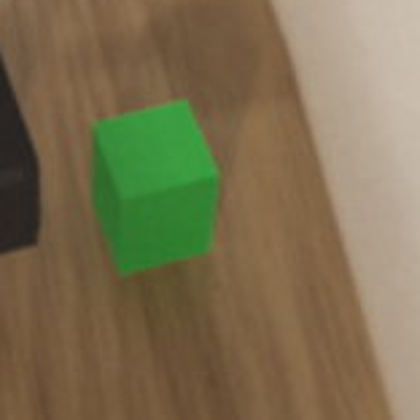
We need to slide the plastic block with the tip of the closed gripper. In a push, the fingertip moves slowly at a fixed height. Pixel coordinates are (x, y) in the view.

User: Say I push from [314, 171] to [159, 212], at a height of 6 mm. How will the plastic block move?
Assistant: It slides along with almost no turn.

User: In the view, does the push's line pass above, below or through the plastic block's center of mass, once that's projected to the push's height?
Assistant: Through it

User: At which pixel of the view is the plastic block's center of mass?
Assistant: [151, 188]

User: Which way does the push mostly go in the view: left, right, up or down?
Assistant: left
